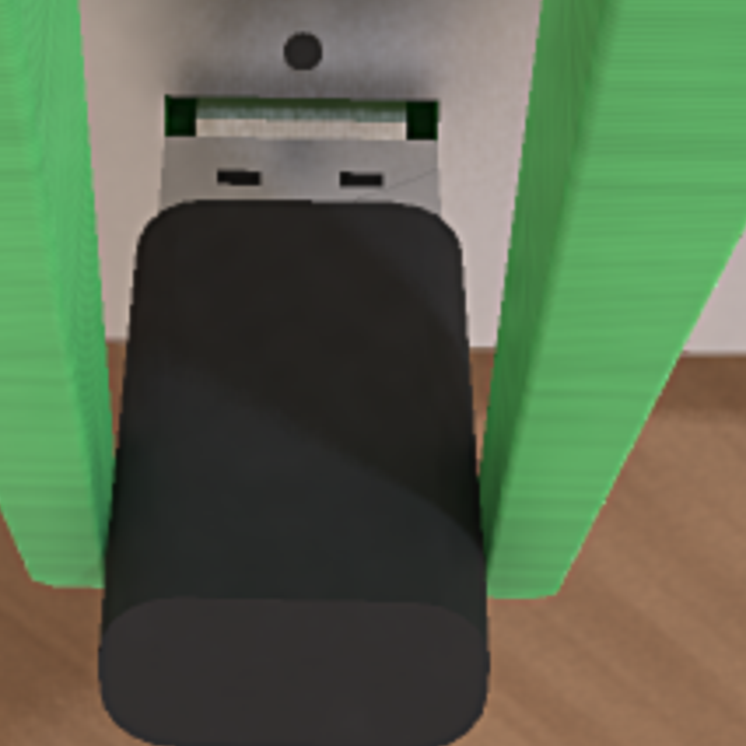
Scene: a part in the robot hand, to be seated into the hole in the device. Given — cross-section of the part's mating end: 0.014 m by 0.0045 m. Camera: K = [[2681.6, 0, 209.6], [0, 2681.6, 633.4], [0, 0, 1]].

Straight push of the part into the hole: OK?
Yes. It's lined up and straight, so guide it straight in.
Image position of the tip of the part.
[299, 173]
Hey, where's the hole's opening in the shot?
[300, 139]
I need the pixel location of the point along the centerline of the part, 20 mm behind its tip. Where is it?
[296, 397]
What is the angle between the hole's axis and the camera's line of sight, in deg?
30
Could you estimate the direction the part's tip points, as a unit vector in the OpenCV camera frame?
[0.03, -0.65, 0.76]
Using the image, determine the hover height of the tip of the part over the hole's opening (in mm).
3.3
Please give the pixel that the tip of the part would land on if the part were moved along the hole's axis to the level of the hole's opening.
[300, 141]
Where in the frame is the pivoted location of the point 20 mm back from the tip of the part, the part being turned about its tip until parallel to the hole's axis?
[294, 397]
